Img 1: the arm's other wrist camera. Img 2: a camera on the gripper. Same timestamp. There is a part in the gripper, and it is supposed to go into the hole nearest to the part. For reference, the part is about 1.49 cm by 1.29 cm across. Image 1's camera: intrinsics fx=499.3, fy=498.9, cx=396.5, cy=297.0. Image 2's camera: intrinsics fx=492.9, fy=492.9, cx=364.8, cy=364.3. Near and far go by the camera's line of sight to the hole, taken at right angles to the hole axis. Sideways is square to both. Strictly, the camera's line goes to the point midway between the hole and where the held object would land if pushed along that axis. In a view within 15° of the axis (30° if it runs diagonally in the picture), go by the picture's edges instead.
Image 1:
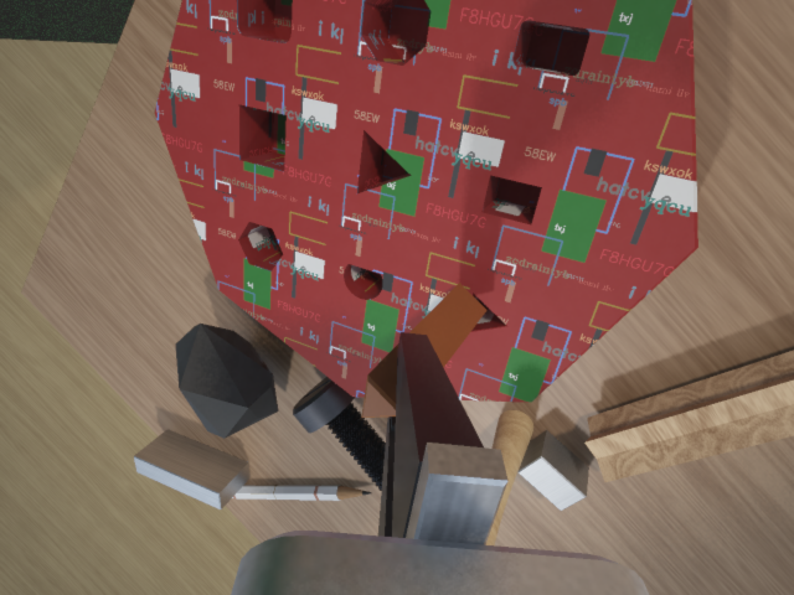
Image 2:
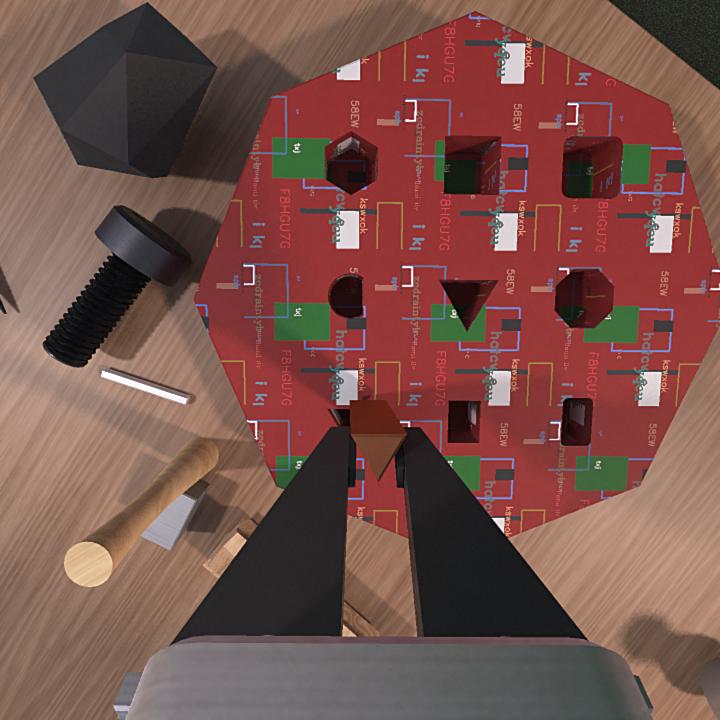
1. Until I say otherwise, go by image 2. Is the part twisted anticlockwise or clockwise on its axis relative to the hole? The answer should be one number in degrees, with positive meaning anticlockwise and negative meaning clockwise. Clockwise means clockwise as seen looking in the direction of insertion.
0
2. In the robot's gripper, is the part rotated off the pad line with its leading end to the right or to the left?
Left
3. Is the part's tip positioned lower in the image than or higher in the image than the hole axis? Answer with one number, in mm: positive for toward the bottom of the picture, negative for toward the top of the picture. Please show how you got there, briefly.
Leading end at (367, 409), hole at (349, 421)
Gap along the axis ≈ 5.1 mm
Pushed straight in, it lands at (367, 407)
Its miss has a component of 14.1 px toward the top of the picture
Scale that way ≈ 2.33 px/mm
Offset = 14.1 / 2.33 = 6.1 mm
Answer: -6.1
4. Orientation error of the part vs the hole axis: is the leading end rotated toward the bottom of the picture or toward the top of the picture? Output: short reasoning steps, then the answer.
Leading end at (367, 409)
50 mm back along its center line: (374, 433)
If it were straight, that would be at (372, 443)
The difference has a component of 9.9 px toward the top of the picture
At about 3.16 px/mm, that's 9.9 / 3.16 = 3.1 mm
Its rear end leans asin(3.1 / 50) = 4° that way, so its leading end points toward the bottom of the picture
Answer: Down
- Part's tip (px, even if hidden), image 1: (466, 302)
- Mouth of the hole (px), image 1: (480, 317)
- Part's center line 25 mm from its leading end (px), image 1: (443, 328)
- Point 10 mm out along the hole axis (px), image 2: (349, 427)
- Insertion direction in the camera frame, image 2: [-0.03, -0.12, 0.99]
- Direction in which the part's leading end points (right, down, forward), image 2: [-0.04, -0.05, 1.00]
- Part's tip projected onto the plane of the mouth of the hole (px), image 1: (469, 297)
